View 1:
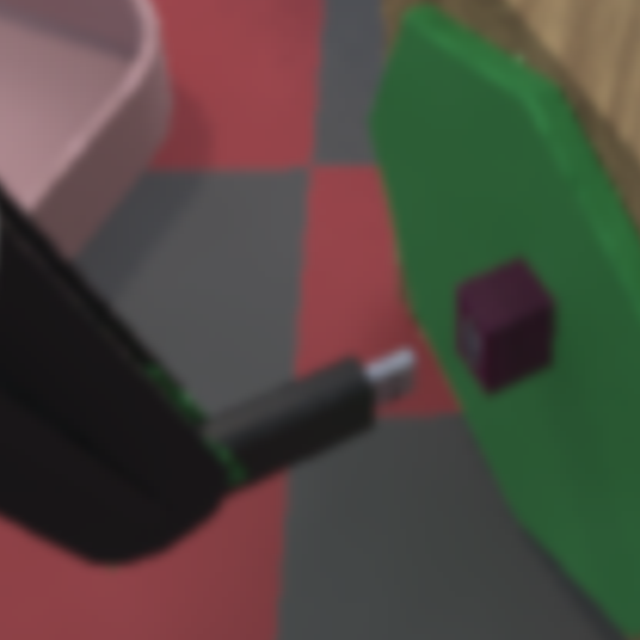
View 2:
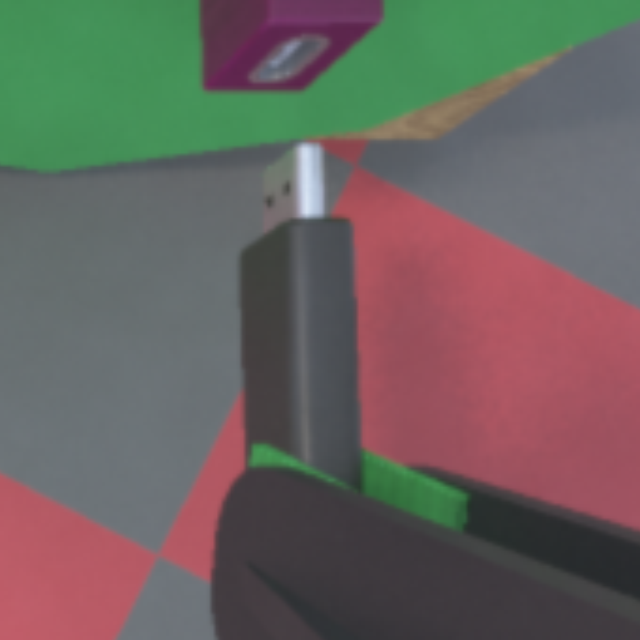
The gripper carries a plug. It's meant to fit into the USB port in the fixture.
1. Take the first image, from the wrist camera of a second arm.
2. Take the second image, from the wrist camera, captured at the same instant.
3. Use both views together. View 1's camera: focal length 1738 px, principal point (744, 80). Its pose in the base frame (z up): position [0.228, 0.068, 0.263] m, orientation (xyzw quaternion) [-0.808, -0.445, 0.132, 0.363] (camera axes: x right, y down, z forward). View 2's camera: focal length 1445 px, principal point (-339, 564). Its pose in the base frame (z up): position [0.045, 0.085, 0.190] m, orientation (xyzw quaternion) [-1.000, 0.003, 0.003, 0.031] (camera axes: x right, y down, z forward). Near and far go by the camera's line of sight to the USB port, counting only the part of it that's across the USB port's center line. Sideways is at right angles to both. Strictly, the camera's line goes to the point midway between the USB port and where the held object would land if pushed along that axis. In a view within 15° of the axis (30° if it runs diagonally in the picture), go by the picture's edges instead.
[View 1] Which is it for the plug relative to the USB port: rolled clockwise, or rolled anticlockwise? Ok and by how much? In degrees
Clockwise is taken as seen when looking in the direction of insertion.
0 deg

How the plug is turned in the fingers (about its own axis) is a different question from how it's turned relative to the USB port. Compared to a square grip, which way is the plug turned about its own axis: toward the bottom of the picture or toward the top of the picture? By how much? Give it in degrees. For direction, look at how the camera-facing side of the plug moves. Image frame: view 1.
0 deg

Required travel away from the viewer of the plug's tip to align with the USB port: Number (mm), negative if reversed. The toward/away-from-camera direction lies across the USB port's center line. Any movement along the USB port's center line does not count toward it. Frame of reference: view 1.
0.0

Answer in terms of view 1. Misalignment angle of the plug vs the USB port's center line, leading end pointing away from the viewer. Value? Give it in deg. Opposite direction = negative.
0
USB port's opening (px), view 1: (470, 342)
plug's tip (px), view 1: (412, 369)
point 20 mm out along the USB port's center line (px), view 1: (337, 404)
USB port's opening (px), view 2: (287, 60)
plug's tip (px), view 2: (291, 158)
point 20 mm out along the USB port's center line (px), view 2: (295, 282)
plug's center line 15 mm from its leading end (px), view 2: (296, 326)
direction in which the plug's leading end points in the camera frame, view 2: [-0.01, -1.00, 0.06]
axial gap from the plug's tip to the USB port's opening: 8.9 mm
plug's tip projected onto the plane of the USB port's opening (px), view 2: (287, 60)
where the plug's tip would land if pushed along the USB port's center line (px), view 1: (470, 342)
